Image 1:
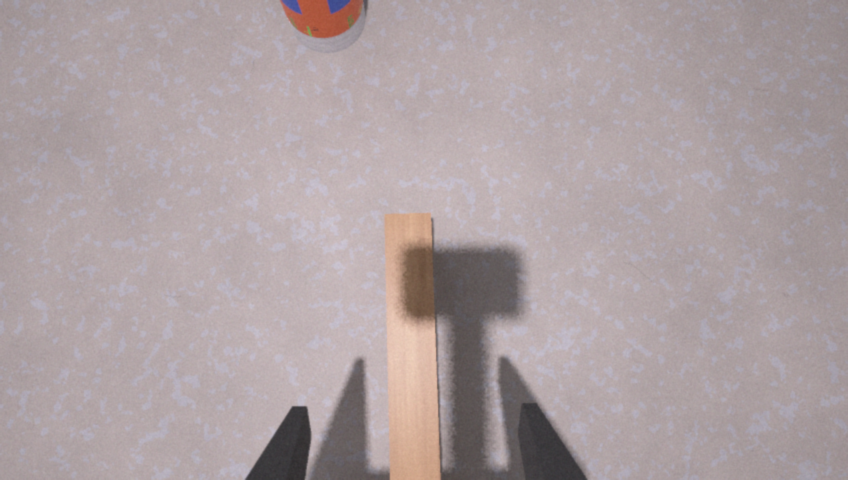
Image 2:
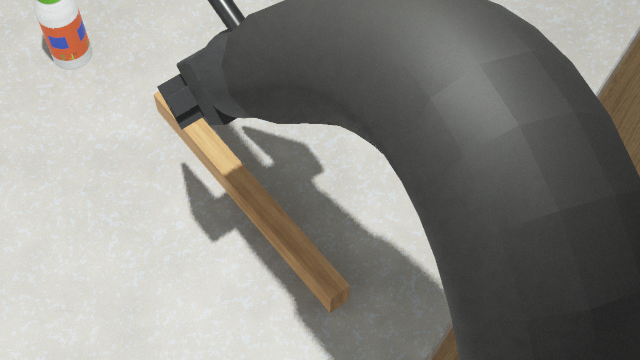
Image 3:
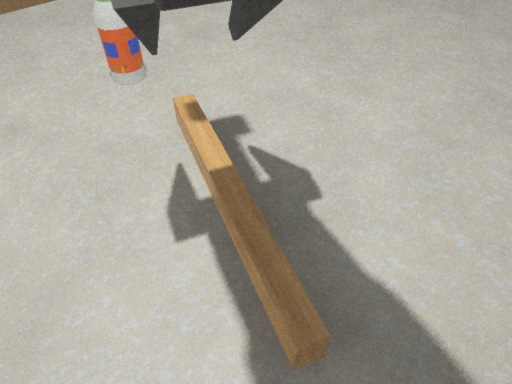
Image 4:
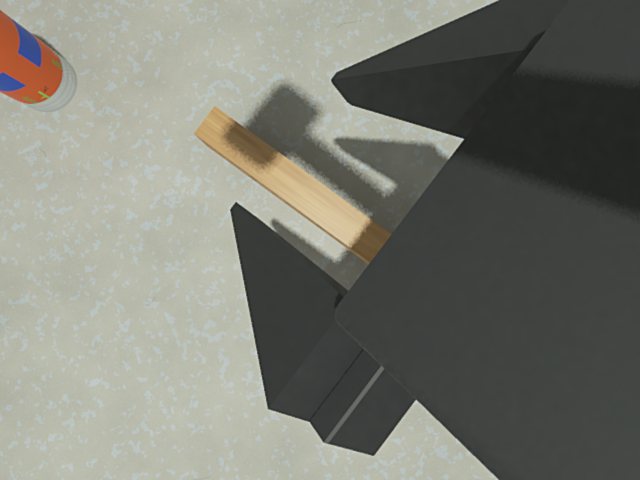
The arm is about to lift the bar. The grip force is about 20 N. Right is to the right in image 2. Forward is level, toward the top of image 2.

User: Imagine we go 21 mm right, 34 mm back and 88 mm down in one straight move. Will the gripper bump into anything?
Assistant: No.
